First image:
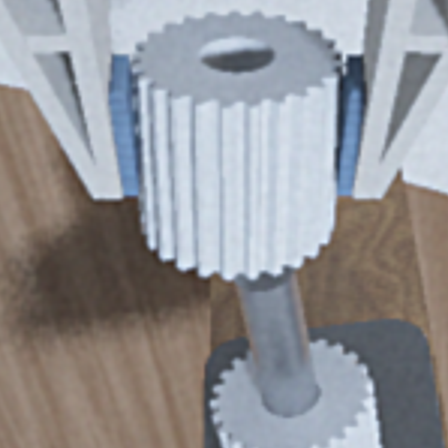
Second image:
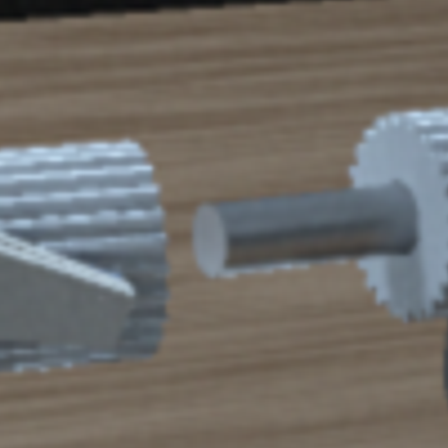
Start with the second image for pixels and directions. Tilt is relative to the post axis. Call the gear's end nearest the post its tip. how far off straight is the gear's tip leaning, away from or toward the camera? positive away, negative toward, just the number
-10.4°
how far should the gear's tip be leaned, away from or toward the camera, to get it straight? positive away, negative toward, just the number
+10.4°
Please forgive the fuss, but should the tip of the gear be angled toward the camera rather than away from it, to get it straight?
No
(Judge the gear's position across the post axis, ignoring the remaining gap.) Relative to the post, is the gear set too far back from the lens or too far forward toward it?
Too far forward toward the lens, 2 mm.
